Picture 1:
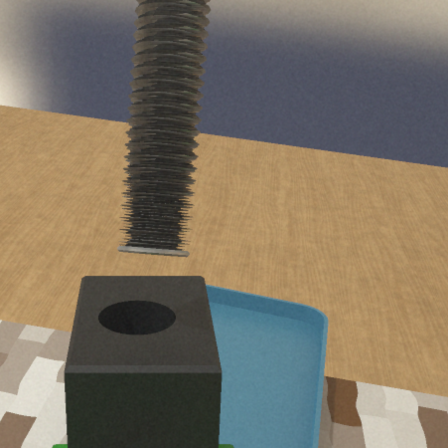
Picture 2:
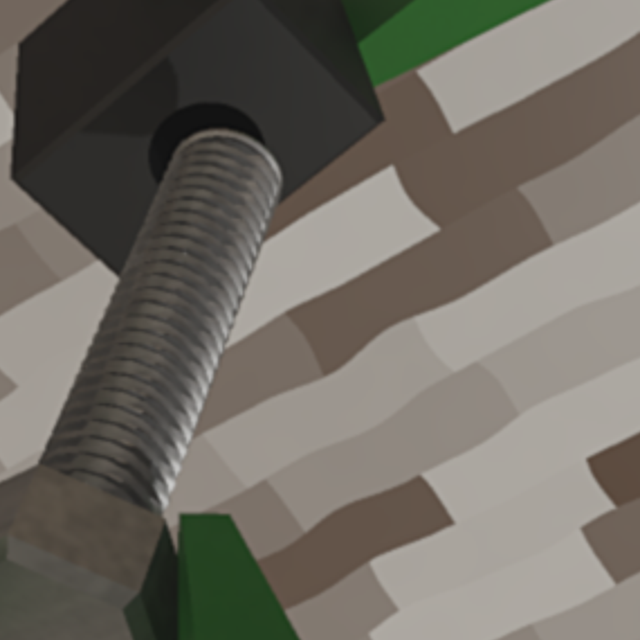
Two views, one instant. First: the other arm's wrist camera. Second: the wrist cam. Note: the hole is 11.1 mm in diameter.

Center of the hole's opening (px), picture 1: [137, 316]
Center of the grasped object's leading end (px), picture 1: [153, 254]
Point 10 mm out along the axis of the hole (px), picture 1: [136, 251]
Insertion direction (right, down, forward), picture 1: [0.00, 0.92, 0.39]
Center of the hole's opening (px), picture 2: [206, 155]
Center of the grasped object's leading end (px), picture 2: [228, 172]
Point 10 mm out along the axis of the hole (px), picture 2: [214, 207]
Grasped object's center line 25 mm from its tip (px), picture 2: [149, 369]
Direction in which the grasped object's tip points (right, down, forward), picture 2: [0.32, -0.61, 0.73]
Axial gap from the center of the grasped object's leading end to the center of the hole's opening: 10.9 mm
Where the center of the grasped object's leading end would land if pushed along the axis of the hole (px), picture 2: [218, 117]
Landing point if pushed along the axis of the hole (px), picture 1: [152, 327]
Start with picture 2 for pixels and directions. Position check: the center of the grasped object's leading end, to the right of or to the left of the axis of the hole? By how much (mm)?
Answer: Right, 1.7 mm
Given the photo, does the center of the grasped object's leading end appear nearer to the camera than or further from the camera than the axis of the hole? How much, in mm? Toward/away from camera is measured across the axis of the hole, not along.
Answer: Nearer, 3.7 mm
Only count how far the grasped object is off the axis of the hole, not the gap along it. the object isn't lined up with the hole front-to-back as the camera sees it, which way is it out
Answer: forward, toward the camera
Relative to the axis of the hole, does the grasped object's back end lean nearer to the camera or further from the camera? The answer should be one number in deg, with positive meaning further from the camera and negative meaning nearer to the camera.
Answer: 8
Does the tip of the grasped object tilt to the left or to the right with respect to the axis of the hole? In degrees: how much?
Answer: Right, 20 deg
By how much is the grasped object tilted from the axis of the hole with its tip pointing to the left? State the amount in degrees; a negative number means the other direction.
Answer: -20
